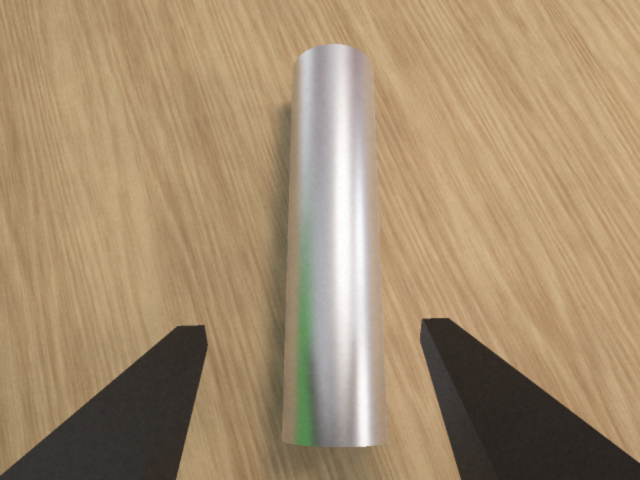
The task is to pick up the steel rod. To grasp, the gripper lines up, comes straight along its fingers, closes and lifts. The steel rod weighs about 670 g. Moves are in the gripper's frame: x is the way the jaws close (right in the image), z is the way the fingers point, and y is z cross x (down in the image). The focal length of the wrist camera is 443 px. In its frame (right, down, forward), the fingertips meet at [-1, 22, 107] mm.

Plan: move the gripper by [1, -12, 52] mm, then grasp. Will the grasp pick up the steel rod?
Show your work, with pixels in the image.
Open fingertips: [236, 204] and [391, 200]
Their height above the table: 14 mm
Way in: clear.
The fingers overlap it by 25 mm from their tips.
Width at the pads: 29 mm
Once gripped, the pads press on it head-on.
Weight: about 670 g
Center of mass: [333, 232]
The pads can hold that.
Answer: Yes.

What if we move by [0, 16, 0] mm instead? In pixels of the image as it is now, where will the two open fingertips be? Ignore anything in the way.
[214, 384] and [415, 378]
